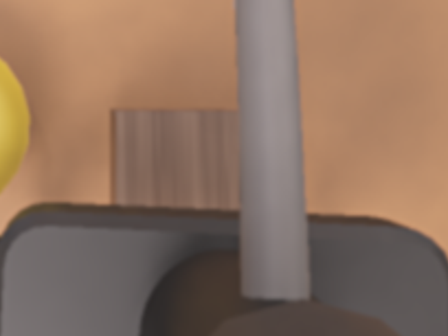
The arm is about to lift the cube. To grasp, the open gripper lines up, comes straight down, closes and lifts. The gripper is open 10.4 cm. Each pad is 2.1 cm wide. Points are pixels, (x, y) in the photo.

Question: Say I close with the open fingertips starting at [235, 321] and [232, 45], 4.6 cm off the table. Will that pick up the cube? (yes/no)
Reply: yes
